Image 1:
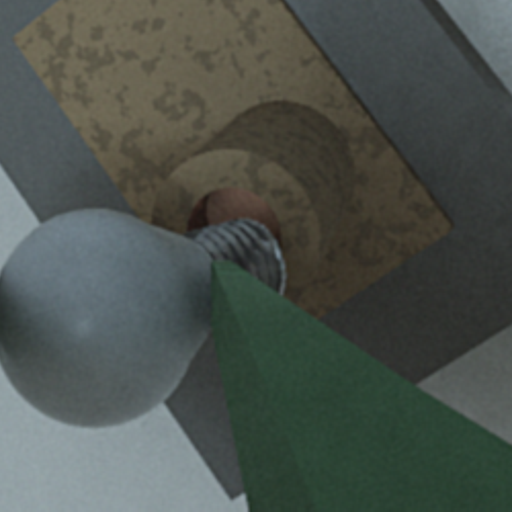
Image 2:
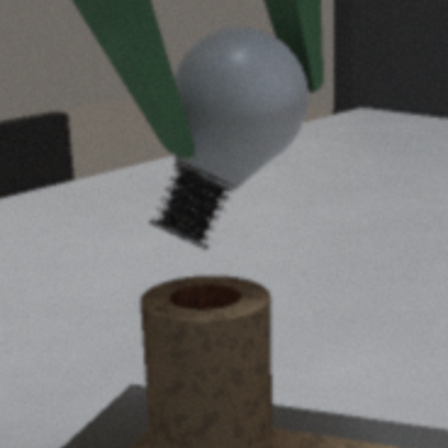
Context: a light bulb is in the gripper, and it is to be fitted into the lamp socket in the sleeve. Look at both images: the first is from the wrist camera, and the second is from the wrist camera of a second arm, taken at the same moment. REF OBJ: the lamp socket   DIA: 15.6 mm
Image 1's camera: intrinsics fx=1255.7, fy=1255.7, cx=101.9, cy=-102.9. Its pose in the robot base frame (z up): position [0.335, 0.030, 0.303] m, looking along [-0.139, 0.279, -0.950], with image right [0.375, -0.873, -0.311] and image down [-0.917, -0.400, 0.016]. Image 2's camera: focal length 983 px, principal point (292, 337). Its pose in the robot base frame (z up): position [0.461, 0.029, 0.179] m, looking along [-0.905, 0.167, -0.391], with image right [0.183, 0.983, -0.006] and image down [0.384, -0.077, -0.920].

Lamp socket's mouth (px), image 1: (233, 235)
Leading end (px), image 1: (252, 263)
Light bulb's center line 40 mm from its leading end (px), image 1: (38, 334)
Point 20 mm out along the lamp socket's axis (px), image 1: (204, 272)
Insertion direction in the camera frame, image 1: [0.31, -0.02, 0.95]
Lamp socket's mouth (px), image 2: (205, 296)
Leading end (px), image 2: (177, 237)
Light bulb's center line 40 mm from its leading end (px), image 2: (258, 56)
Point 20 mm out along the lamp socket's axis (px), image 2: (201, 205)
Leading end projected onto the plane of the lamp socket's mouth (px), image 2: (181, 303)
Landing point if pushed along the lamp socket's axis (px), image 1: (270, 237)
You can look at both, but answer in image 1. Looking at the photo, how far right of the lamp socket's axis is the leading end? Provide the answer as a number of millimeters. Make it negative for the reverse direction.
5.9
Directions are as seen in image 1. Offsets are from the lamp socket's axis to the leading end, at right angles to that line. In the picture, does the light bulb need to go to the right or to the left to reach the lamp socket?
It needs to go to the left.
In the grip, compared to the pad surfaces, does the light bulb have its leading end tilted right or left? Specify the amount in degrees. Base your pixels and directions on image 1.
Right, 50°
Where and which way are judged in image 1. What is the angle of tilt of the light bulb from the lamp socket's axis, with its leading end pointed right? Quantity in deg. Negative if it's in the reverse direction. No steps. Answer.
32
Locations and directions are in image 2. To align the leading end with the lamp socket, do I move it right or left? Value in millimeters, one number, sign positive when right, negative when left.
5.1
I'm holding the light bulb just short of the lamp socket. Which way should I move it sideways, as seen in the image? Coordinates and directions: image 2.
Right.
